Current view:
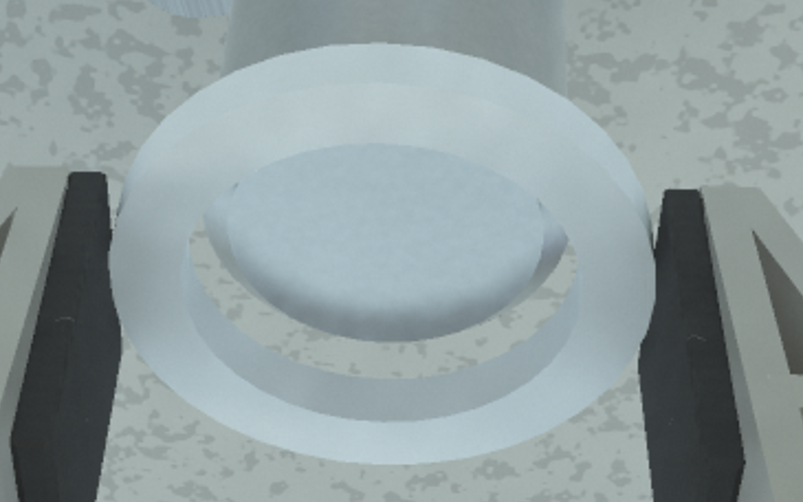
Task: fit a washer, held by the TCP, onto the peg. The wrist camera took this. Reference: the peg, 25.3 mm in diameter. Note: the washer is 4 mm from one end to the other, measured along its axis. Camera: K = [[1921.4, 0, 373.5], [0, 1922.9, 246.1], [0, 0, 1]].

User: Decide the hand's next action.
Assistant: It's lined up and straight, so guide it straight on.
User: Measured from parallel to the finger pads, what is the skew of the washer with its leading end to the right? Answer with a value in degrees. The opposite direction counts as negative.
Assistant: 1
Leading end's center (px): (383, 249)
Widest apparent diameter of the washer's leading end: 534 px
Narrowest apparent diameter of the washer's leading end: 378 px
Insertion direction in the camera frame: [0.04, -0.70, 0.71]
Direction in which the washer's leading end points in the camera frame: [0.04, -0.70, 0.71]
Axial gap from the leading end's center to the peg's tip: 1 mm
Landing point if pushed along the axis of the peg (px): (384, 234)
